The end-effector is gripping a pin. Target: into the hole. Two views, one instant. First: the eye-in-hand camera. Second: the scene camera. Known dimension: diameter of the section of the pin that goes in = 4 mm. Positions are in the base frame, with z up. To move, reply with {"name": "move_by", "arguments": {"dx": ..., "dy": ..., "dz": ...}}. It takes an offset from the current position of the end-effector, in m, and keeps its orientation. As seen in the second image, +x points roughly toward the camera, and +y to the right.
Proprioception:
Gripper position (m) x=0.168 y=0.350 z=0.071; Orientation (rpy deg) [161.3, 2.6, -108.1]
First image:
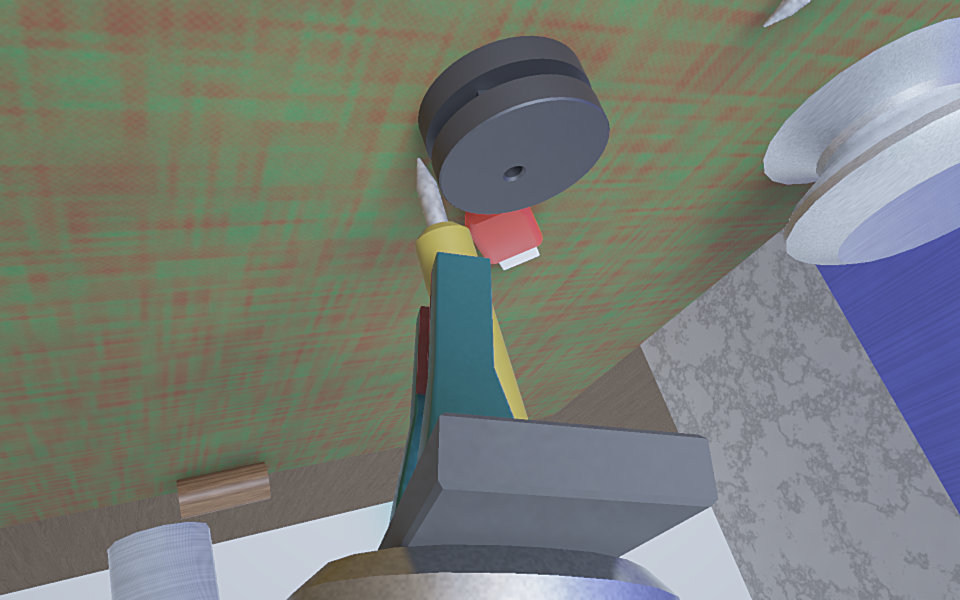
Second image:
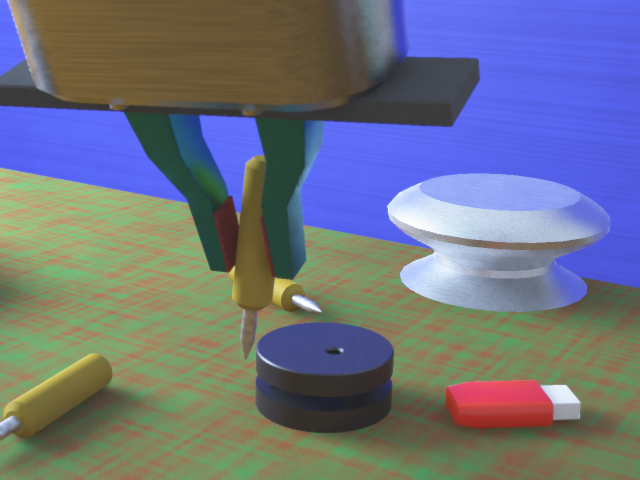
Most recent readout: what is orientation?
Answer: [161.3, 2.6, -108.1]
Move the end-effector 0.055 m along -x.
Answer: {"name": "move_by", "arguments": {"dx": -0.055, "dy": 0.000, "dz": 0.000}}
